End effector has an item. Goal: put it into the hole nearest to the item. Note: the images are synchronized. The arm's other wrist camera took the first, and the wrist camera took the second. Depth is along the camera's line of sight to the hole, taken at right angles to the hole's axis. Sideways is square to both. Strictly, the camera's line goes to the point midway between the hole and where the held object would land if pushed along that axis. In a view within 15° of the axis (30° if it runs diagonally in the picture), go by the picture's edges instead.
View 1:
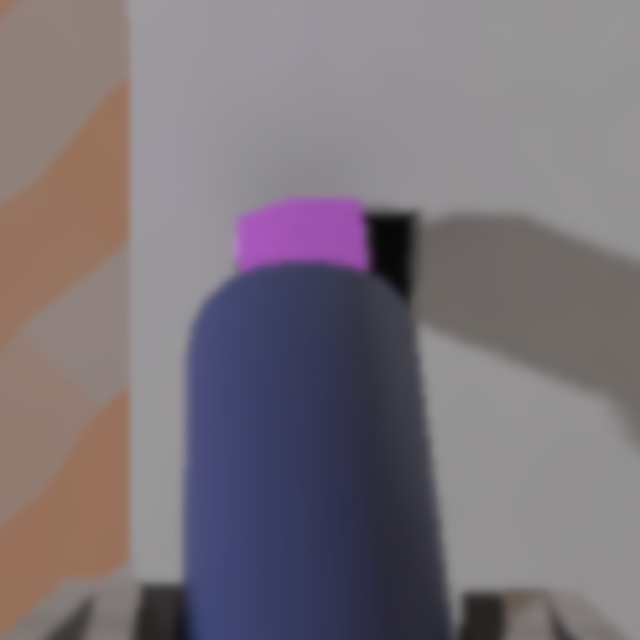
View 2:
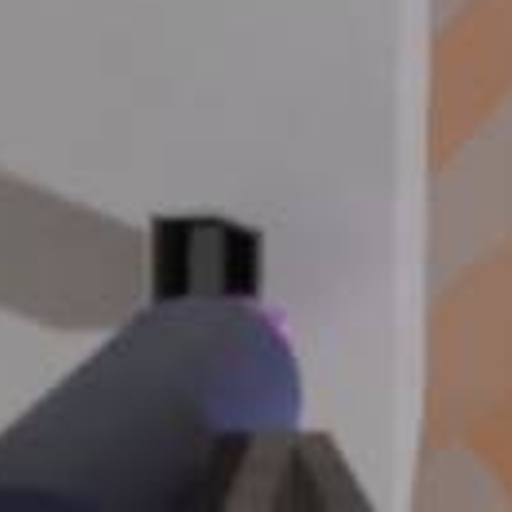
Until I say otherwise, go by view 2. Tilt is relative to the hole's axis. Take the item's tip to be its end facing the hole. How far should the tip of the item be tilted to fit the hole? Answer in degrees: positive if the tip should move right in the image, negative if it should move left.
-6°
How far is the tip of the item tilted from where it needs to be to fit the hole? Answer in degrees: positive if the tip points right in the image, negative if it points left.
+6°
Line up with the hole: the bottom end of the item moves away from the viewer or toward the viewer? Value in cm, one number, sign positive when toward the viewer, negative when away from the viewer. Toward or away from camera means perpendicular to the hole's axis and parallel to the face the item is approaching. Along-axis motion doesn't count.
0.18
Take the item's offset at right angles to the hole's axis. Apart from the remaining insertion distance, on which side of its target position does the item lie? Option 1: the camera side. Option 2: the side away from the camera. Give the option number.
2
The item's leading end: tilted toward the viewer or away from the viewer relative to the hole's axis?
Away
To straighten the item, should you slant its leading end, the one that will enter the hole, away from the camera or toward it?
toward
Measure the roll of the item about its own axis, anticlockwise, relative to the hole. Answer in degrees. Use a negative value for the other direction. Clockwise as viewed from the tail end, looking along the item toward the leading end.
0
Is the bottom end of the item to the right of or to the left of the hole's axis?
Right
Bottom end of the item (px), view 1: (298, 256)
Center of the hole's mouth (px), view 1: (351, 276)
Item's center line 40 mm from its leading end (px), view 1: (317, 633)
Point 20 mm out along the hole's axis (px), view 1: (351, 390)
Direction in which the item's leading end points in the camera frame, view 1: [-0.04, -0.50, 0.86]
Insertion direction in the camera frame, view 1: [0.00, -0.37, 0.93]
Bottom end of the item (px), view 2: (236, 354)
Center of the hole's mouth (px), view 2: (203, 274)
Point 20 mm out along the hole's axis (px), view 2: (152, 379)
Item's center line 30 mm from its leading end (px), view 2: (135, 473)
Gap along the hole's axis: 0.65 cm
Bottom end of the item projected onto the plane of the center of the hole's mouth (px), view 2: (249, 321)
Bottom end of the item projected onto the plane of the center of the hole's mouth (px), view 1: (299, 223)
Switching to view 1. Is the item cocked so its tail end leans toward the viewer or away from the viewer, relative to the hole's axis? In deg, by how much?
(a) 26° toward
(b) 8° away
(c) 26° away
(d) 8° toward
b
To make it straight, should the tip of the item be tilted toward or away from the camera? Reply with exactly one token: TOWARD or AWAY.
AWAY
